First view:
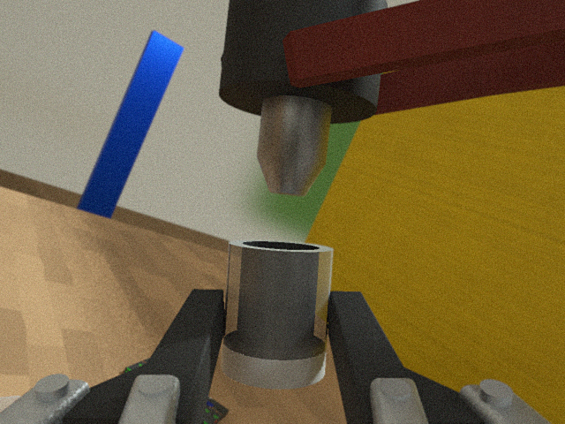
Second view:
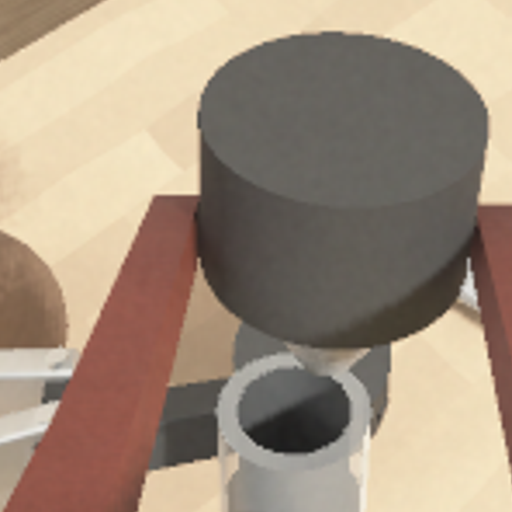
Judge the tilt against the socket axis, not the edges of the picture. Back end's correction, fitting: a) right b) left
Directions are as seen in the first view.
b
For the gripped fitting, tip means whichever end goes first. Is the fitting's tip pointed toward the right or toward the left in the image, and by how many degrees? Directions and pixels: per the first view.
Toward the left, 3°
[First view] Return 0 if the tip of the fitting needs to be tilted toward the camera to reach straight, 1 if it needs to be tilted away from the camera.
1
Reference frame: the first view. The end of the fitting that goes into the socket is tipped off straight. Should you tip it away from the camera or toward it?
away
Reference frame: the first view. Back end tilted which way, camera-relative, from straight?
Away from the camera.
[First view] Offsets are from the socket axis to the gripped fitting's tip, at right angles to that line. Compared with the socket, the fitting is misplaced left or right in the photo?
Right
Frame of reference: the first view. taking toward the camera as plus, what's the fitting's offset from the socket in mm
-5 mm
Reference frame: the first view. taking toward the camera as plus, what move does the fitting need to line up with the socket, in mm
+5 mm
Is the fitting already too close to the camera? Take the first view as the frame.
No
